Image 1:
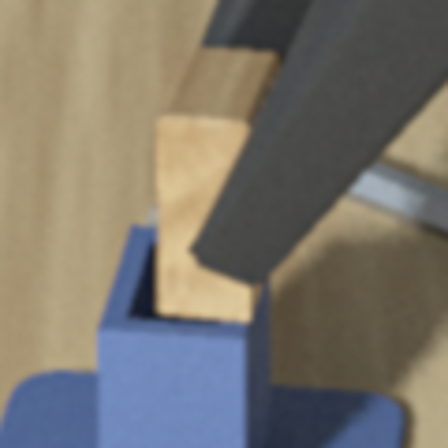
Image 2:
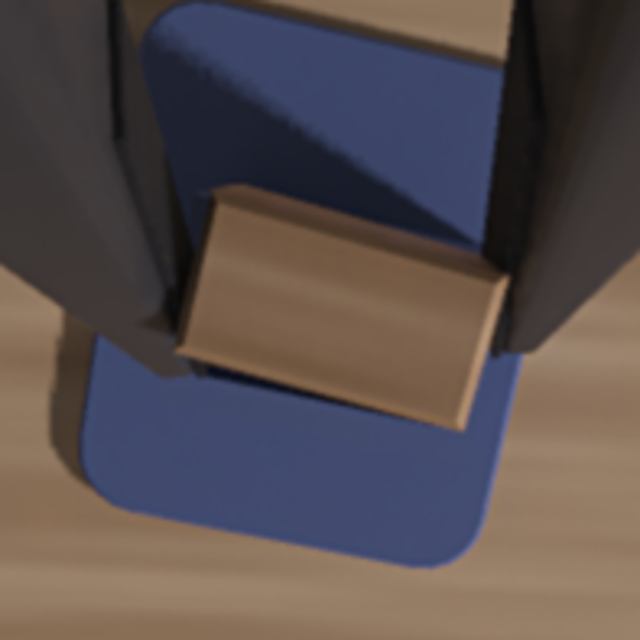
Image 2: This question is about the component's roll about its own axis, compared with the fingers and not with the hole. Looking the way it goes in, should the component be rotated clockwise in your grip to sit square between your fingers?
No
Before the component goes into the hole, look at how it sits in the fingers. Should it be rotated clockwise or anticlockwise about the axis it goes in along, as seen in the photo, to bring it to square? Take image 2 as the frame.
It should be rotated anticlockwise.
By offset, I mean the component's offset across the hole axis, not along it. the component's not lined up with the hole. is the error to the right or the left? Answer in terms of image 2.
to the right
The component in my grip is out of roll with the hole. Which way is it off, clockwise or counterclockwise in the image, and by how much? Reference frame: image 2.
Clockwise, by 4°.
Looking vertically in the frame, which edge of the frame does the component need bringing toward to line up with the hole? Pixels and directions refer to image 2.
The bottom edge
